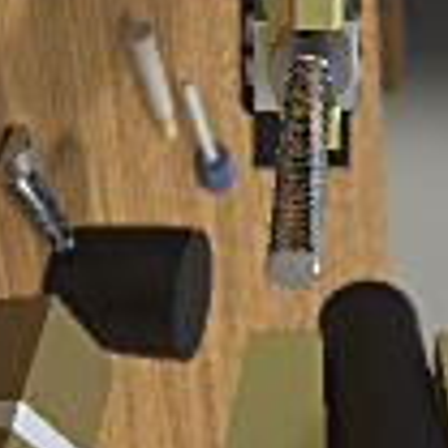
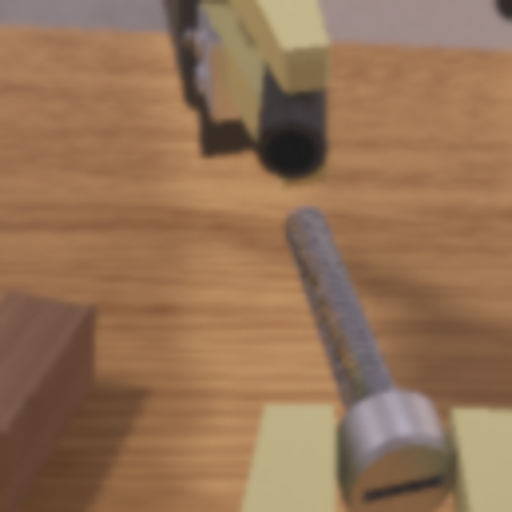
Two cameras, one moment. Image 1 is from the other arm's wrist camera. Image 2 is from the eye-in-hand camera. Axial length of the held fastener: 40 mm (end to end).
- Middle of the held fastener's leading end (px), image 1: (292, 271)
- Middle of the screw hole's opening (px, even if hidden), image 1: (366, 323)
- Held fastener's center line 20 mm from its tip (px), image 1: (303, 141)
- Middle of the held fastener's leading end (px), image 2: (304, 223)
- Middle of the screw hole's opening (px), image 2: (291, 152)
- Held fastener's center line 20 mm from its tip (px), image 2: (344, 331)
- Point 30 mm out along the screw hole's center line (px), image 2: (282, 330)
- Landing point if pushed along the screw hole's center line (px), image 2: (305, 194)
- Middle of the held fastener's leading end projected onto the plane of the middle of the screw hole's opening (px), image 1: (293, 306)
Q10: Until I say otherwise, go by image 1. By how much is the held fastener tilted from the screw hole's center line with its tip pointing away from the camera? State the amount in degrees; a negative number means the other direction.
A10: 14
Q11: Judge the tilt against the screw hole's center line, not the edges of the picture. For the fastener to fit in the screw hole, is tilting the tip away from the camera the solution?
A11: No
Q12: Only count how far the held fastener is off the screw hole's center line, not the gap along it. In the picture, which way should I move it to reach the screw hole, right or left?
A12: right
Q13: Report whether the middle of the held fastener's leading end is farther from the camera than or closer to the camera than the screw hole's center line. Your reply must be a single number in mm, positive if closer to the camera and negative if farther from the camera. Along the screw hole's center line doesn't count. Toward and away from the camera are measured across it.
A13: 2.6
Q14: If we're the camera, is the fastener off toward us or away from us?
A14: toward us
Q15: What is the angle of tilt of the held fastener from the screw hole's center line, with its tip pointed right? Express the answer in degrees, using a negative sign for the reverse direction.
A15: -7
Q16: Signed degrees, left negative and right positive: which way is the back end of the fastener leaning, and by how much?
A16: +7°
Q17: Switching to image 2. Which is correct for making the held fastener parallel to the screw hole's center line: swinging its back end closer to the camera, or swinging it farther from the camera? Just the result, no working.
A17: Farther
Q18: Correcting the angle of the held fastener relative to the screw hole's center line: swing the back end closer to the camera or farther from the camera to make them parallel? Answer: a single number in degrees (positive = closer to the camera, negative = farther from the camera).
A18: -6
